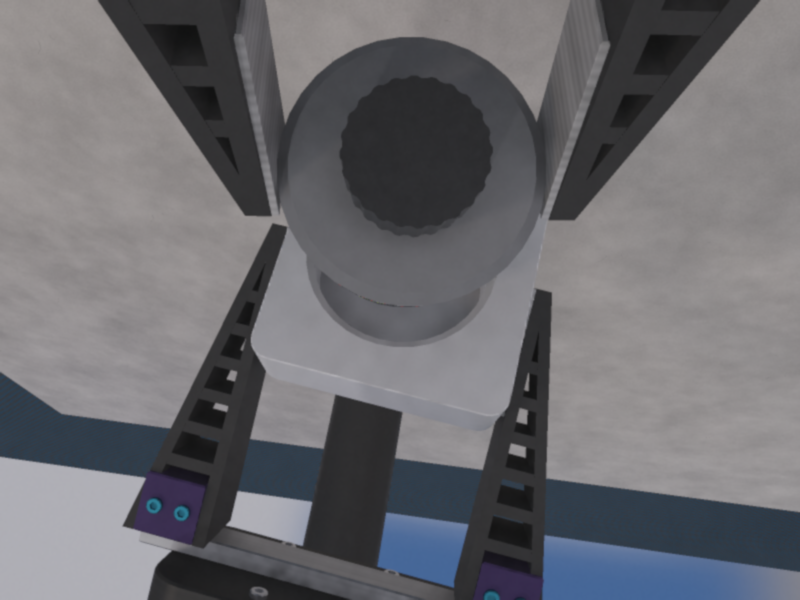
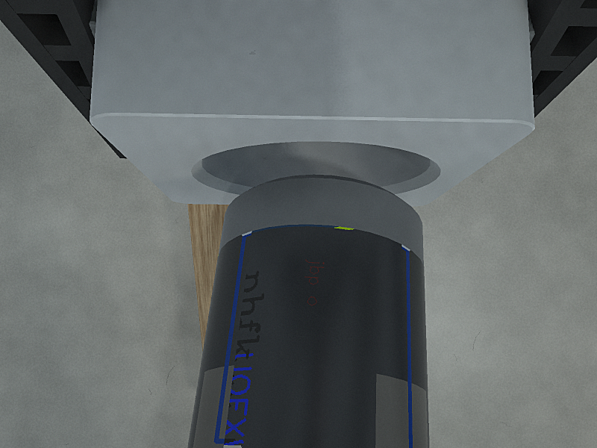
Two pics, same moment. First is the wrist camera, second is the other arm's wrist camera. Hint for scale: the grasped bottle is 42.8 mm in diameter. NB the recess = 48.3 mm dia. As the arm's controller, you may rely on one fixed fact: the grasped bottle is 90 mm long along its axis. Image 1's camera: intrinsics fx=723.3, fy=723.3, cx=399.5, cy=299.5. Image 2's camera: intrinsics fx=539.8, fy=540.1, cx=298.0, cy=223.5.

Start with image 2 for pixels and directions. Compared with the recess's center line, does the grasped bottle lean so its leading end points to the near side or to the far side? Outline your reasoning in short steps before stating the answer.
If it were straight, the grasped bottle would be seen about 81° from end-on
It's seen about 63° from end-on
Its tail end leans 81 - 63 = 18° to the near side, so its leading end points to the far side
=> far side
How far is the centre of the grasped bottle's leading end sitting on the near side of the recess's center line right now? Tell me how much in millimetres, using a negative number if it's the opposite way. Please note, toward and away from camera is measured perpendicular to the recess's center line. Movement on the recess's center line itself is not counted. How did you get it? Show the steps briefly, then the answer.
Image 2: leading end at (322, 222), recess at (315, 177)
Image 1: leading end at (400, 225), recess at (402, 254)
Let g be the gap along the axis, d the offset away from image 2's camera, and s the offset to the right in image 2
s ≈ 1.7 mm
In image 2 it looks 9.7 mm out along the axis: 0.97 g + 0.23 d = 9.7
In image 1 it looks 7.6 mm out along the axis: 0.4 g + 0.91 d + 0.1 s = 7.6
Solving: g = 9.0 mm, d = 4.2 mm
=> -4.2
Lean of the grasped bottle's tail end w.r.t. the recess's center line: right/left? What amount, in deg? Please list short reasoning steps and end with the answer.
Leading end at (322, 222)
30 mm back along its center line: (314, 358)
If it were straight, that would be at (322, 362)
The difference has a component of 8.7 px left
At about 4.93 px/mm, that's 8.7 / 4.93 = 1.8 mm
Its tail end leans asin(1.8 / 30) = 3° that way, so its leading end points right
=> left, 3°
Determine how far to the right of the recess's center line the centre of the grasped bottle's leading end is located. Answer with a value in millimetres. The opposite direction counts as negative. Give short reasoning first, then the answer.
Leading end at (322, 222), recess at (315, 177)
Gap along the axis ≈ 9.0 mm
Pushed straight in, it lands at (323, 182)
Its miss has a component of 7.9 px right
Scale that way ≈ 4.58 px/mm
Offset = 7.9 / 4.58 = 1.7 mm
=> 1.7
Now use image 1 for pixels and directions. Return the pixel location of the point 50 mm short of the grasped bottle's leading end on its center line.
(406, 196)
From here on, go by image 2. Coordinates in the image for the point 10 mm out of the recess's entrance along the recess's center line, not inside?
(314, 223)
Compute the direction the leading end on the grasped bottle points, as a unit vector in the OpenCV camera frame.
[0.08, -0.89, 0.45]
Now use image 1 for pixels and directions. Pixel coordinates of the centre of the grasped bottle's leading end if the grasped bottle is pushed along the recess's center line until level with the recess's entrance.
(399, 239)
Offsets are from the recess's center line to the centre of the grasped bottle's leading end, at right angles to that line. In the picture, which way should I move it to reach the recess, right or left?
right
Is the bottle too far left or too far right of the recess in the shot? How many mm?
Left, 1.2 mm
